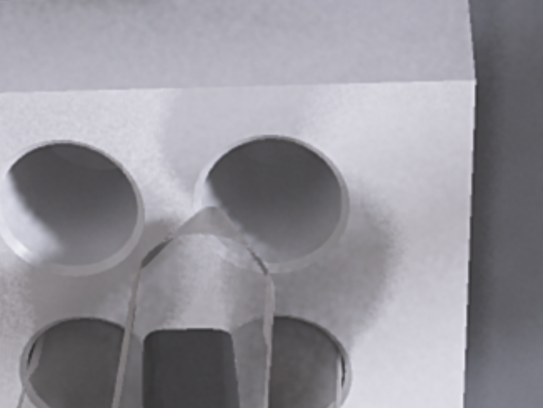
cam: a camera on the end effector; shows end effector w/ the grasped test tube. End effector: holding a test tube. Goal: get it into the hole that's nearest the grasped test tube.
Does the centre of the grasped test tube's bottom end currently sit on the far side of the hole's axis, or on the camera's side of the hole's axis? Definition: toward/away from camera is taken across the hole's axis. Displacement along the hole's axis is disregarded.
far side
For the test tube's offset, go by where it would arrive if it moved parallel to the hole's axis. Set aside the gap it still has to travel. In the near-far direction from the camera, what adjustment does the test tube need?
Move it nearer the camera.
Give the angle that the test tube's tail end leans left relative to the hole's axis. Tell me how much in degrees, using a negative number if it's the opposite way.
-1
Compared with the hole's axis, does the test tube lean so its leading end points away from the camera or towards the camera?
towards
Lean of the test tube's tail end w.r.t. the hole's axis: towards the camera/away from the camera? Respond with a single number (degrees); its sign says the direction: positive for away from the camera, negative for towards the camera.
4
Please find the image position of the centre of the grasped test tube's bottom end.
(211, 220)
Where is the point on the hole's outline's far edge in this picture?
(262, 266)
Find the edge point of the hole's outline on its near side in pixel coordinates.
(280, 142)
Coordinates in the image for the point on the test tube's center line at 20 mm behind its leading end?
(200, 318)
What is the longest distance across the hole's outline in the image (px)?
141 px
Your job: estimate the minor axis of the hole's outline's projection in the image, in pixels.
124 px
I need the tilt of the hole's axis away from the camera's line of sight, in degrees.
30°
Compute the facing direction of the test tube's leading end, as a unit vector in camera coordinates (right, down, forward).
[0.07, -0.69, 0.72]
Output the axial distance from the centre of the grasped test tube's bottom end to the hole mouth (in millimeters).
2.5 mm
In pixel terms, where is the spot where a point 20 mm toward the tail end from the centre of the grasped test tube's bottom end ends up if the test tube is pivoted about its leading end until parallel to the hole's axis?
(197, 308)
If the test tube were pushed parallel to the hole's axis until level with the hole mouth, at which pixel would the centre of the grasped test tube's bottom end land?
(212, 210)
